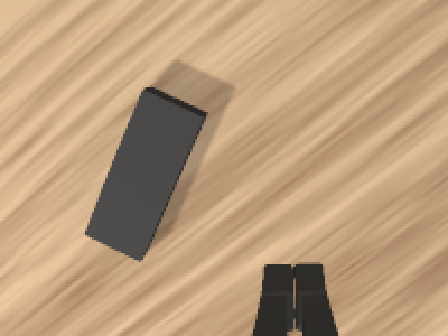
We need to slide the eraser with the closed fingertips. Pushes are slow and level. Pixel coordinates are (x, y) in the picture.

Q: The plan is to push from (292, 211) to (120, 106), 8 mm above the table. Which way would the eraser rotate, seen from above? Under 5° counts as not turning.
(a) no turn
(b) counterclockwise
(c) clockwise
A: b

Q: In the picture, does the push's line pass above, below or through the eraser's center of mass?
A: Above it

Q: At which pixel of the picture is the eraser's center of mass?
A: (144, 174)

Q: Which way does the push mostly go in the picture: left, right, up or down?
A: left
